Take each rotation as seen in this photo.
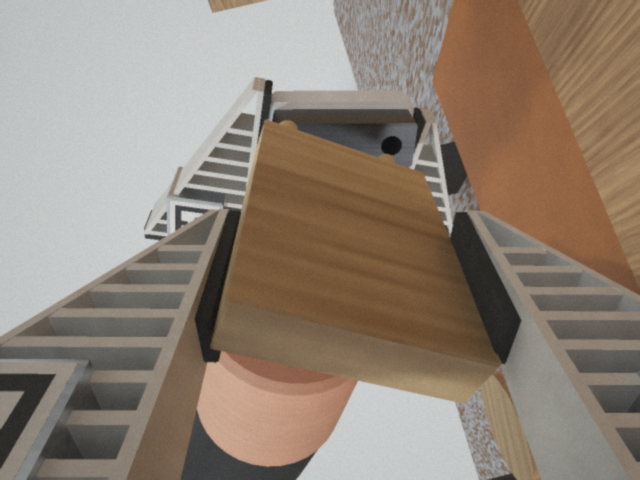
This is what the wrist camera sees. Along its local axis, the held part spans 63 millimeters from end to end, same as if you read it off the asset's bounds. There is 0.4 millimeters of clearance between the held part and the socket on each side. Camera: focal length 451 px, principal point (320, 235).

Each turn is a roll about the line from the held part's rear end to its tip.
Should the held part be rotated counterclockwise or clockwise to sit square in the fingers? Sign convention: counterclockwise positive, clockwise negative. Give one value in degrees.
20
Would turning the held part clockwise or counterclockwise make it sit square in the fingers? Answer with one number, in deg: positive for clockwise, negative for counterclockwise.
-20
